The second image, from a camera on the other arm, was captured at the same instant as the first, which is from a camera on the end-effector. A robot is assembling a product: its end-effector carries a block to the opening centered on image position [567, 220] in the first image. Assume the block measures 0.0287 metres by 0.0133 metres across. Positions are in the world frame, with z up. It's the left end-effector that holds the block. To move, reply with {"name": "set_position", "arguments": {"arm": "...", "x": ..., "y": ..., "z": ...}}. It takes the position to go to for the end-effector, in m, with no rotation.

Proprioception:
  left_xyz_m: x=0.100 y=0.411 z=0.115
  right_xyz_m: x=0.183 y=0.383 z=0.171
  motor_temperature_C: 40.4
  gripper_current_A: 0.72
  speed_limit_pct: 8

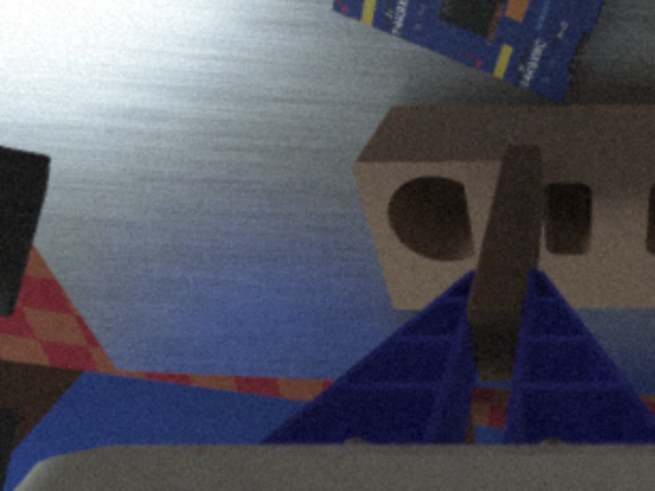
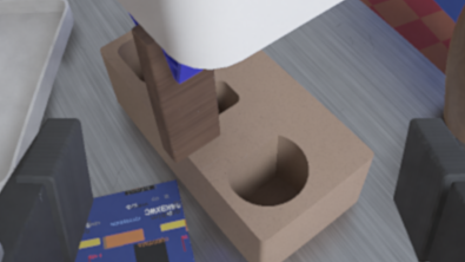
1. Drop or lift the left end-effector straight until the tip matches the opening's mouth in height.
{"name": "set_position", "arguments": {"arm": "left", "x": 0.100, "y": 0.411, "z": 0.113}}
